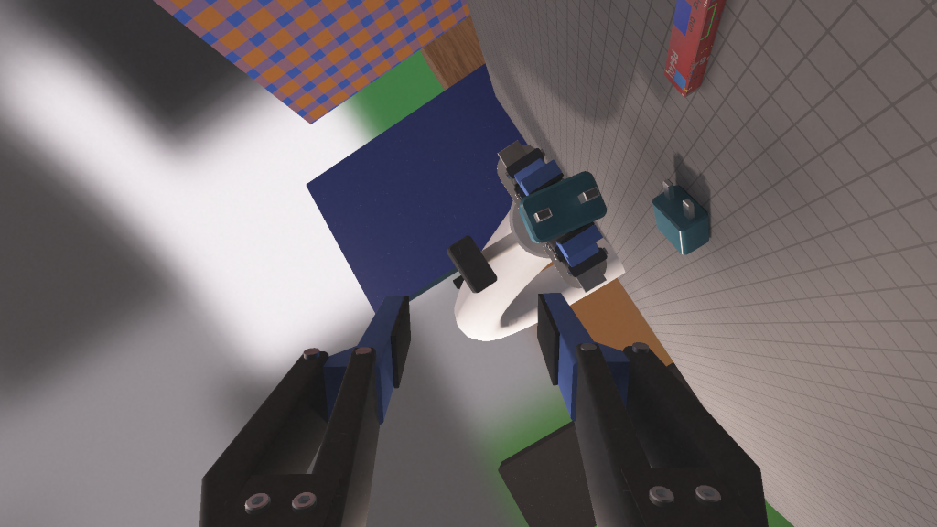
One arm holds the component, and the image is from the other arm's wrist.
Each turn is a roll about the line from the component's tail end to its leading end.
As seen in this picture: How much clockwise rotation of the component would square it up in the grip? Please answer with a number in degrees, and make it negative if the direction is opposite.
-9
